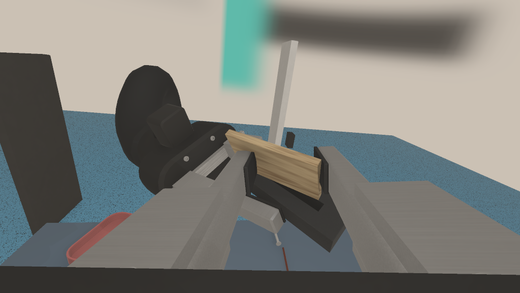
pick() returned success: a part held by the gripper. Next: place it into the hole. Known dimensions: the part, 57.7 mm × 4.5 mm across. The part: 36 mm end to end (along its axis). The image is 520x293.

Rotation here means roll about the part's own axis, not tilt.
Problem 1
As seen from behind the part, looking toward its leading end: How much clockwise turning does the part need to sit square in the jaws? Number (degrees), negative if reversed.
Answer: -30
